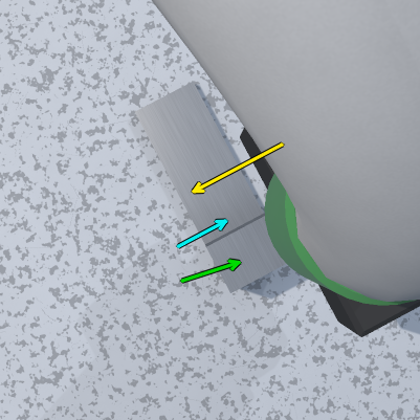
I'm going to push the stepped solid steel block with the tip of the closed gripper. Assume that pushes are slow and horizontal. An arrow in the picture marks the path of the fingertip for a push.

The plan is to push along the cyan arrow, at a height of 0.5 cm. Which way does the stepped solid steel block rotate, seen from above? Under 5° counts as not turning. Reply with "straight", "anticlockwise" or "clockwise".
straight
